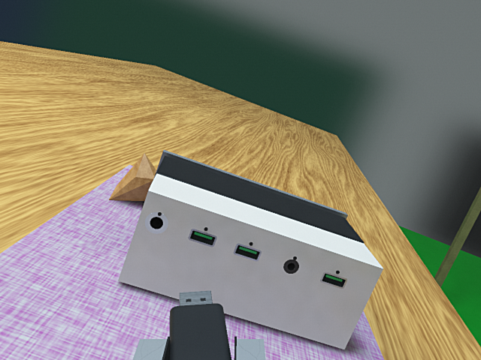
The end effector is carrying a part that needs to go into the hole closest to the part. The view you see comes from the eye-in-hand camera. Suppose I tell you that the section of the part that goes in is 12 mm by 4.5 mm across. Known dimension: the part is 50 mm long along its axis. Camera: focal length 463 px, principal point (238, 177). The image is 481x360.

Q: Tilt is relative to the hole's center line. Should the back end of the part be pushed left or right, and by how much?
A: Left, 5°
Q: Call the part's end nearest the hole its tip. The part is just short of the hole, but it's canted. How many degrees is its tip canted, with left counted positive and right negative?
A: +5°
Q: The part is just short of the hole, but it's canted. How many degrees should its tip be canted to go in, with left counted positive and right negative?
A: -5°
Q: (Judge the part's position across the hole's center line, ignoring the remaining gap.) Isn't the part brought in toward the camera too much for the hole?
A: Yes
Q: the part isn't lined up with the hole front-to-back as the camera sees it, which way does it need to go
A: back, away from the camera
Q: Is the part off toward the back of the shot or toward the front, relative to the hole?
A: Toward the front
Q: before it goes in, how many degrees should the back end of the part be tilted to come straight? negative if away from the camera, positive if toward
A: +5°
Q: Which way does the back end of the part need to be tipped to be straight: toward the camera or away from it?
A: The back end needs to be tipped toward the camera.
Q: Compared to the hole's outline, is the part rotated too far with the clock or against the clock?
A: against
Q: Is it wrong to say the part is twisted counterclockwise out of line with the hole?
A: No
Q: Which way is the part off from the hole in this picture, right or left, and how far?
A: Left, 1 mm
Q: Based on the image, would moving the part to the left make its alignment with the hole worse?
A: Yes
